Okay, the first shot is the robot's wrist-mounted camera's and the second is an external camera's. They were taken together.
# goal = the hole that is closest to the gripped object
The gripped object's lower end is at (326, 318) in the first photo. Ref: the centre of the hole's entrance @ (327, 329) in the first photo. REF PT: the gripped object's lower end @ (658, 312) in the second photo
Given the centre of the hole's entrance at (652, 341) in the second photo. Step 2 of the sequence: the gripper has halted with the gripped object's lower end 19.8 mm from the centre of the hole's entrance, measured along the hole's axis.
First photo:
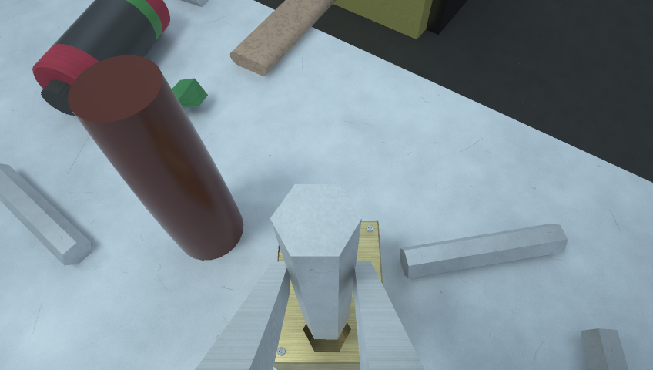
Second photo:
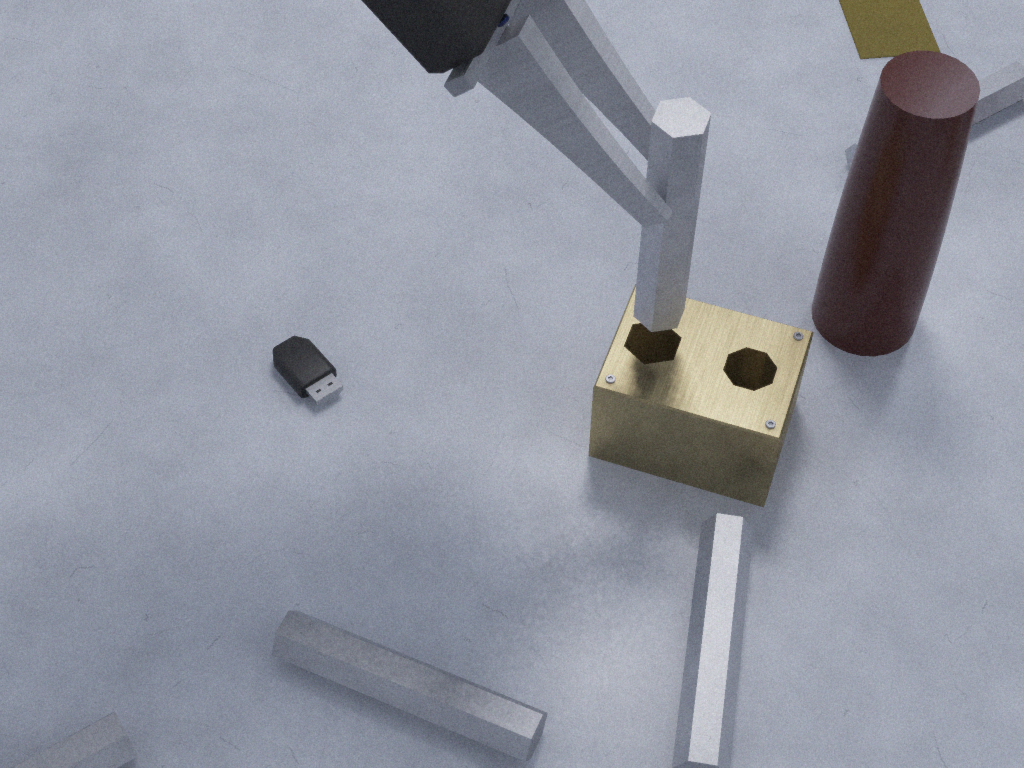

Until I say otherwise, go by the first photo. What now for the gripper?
Move the gripped object 1.1 mm down in the image. Then push it straight in.
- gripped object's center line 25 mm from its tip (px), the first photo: (324, 305)
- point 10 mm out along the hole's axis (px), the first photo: (326, 325)
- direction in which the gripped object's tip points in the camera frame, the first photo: [0.02, 0.50, 0.86]
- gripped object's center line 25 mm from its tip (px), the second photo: (663, 272)
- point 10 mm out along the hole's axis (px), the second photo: (654, 326)
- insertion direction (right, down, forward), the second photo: [0.00, 0.59, 0.80]
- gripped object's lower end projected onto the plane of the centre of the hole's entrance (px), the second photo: (655, 342)
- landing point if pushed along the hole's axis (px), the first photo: (327, 326)
